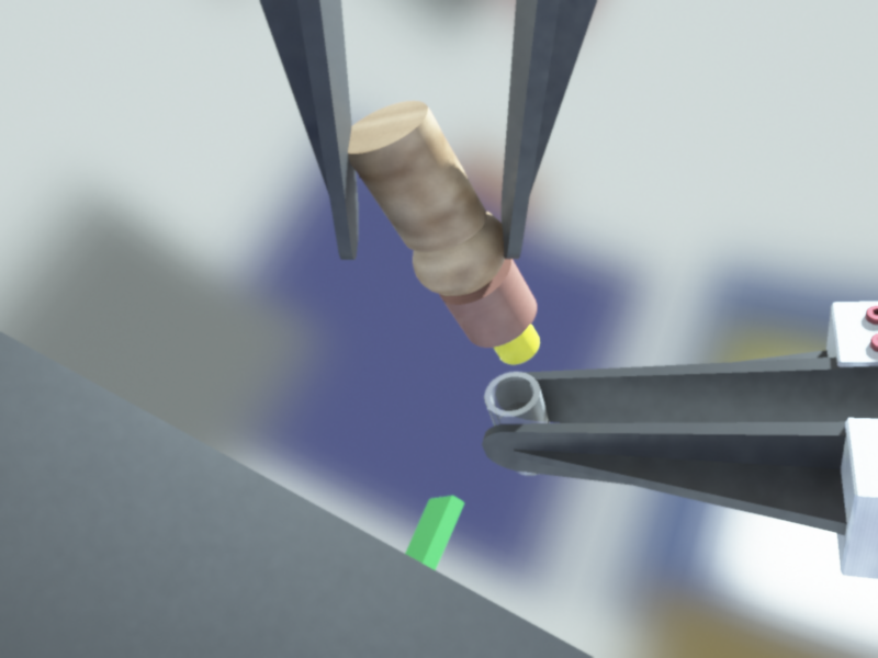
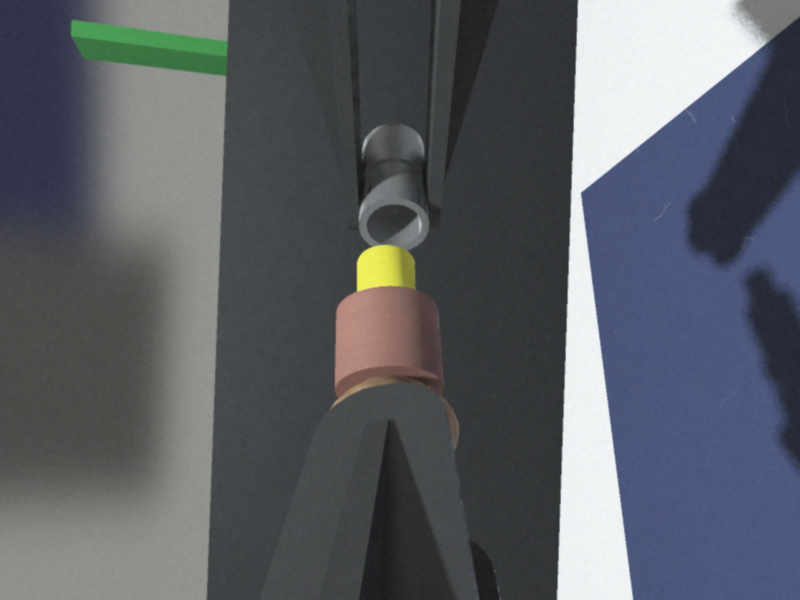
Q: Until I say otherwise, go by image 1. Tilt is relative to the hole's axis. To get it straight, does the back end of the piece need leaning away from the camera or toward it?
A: Toward the camera
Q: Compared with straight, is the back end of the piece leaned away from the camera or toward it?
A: Away from the camera
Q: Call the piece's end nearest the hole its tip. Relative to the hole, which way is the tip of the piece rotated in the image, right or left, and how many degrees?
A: Right, 11 degrees
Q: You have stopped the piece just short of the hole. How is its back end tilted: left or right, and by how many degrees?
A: Left, 11°
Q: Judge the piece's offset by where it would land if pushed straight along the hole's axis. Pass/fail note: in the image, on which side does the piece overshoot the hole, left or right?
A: Right
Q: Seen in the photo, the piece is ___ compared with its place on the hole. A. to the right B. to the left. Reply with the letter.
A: A
